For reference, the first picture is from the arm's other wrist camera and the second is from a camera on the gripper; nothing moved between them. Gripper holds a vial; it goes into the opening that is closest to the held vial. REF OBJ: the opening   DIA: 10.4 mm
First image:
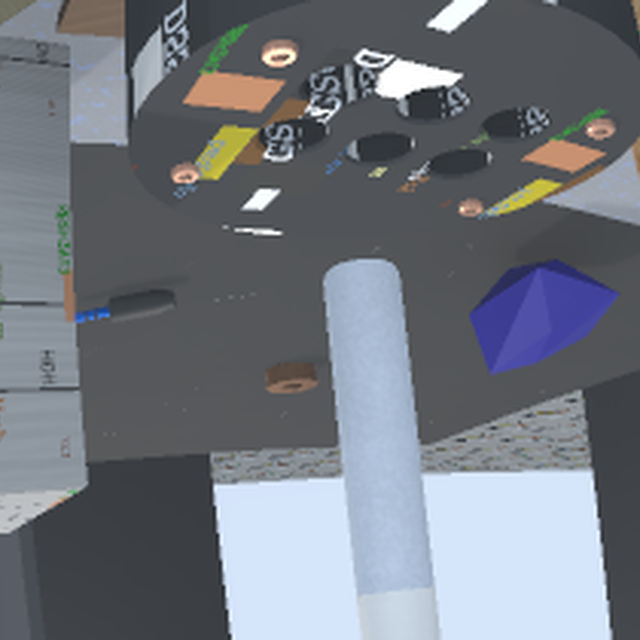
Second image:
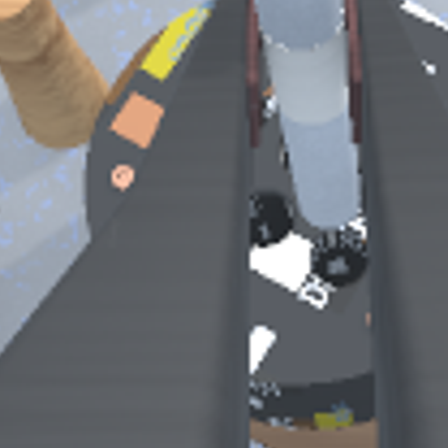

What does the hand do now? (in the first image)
It's lined up and straight, so guide it straight in.
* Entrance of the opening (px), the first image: (341, 87)
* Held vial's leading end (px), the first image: (360, 271)
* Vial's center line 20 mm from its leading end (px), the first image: (376, 419)
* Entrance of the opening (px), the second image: (338, 257)
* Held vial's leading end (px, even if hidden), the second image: (330, 201)
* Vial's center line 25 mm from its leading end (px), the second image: (320, 140)
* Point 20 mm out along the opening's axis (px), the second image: (331, 220)
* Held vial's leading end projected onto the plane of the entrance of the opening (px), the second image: (339, 256)
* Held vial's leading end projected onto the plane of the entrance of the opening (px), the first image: (339, 88)
